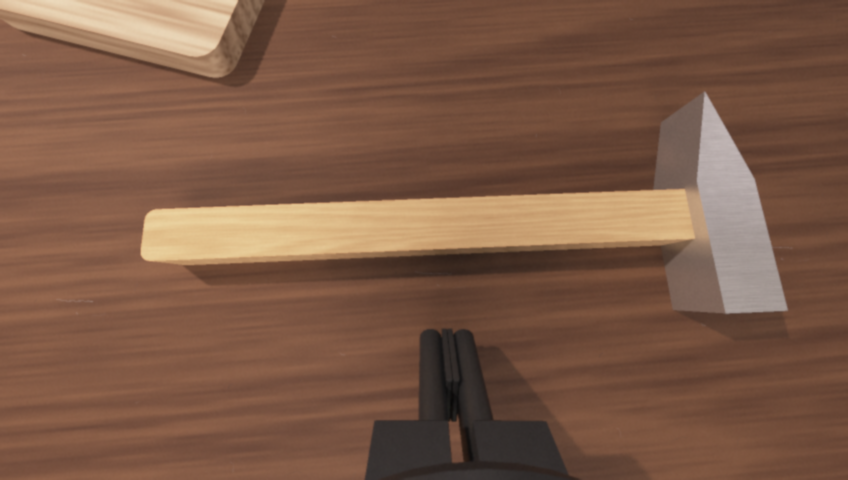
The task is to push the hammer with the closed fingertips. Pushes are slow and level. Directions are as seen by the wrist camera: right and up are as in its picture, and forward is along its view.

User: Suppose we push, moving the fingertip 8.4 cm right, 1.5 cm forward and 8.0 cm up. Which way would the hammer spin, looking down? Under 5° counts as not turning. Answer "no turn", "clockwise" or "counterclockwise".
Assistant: clockwise

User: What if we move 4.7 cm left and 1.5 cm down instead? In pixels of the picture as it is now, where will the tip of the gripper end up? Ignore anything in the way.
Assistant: (328, 384)

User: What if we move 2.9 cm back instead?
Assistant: (453, 380)

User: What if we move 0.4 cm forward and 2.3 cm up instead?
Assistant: (445, 287)

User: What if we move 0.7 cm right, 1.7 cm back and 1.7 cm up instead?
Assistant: (471, 314)
